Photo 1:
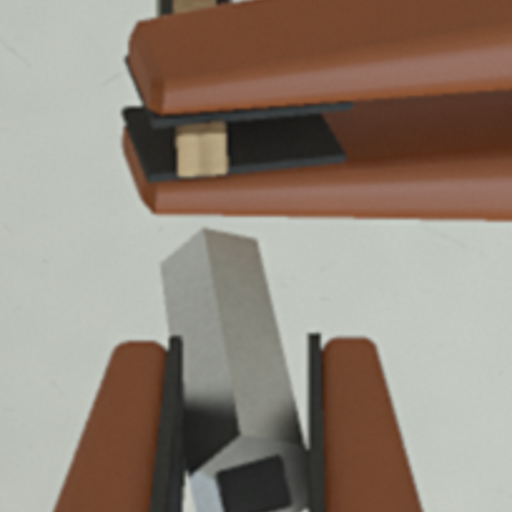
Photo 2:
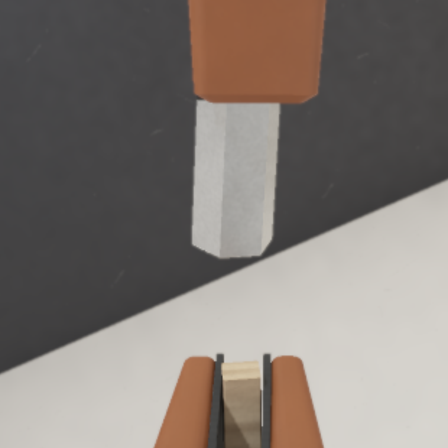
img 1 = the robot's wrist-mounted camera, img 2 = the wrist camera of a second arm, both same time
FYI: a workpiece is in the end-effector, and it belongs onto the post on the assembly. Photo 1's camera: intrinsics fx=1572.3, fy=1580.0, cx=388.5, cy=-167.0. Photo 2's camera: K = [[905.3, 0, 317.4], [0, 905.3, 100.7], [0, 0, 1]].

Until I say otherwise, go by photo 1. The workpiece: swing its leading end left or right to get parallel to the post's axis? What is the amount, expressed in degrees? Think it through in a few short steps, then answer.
Leading end at (213, 273)
30 mm back along its center line: (245, 447)
If it were straight, that would be at (224, 464)
The difference has a component of 22.2 px right
At about 9.99 px/mm, that's 22.2 / 9.99 = 2.2 mm
Its rear end leans asin(2.2 / 30) = 4° that way, so its leading end points left
So: 4° right

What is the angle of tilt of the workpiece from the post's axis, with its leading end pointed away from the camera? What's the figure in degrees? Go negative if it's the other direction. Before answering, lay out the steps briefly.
If it were straight, the workpiece would be seen about 38° from end-on
It's seen about 35° from end-on
Its rear end leans 38 - 35 = 3° closer to the camera, so its leading end points farther from the camera
So: +3

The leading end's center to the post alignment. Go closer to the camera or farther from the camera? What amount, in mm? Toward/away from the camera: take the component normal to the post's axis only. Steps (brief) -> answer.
Photo 1: leading end at (213, 273), post at (202, 155)
Photo 2: leading end at (232, 243), post at (241, 370)
Let g be the gap along the axis, d the offset away from photo 1's camera, and s the offset to the right in photo 1
s ≈ 0.6 mm
In photo 1 it looks 13.8 mm out along the axis: 0.56 g + 0.83 d = 13.8
In photo 2 it looks 20.2 mm out along the axis: 0.89 g - 0.03 d - 0.45 s = 20.2
Solving: g = 23.0 mm, d = 1.1 mm
So: 1.1 mm closer

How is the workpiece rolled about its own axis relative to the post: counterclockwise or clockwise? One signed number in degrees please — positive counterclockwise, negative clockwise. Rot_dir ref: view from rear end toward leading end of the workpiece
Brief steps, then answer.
Across its leading end, its midline runs from (165, 286) to (261, 260)
Matched to the post, that would run from (164, 279) to (262, 267)
So it's rolled about 10° counterclockwise
So: +10
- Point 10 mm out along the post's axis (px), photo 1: (204, 200)
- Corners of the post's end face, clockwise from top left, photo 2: (221, 363), (258, 360), (261, 378), (223, 380)
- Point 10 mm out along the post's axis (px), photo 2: (239, 315)
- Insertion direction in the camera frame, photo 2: [0.00, 0.98, 0.18]
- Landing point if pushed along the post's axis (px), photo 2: (235, 372)
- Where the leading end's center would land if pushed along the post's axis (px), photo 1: (207, 161)

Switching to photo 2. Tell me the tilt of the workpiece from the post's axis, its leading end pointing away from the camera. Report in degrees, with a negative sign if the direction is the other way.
+4

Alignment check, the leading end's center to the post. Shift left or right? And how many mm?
1.0 mm right

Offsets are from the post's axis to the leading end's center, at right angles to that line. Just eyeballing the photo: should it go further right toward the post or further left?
It should go further right.
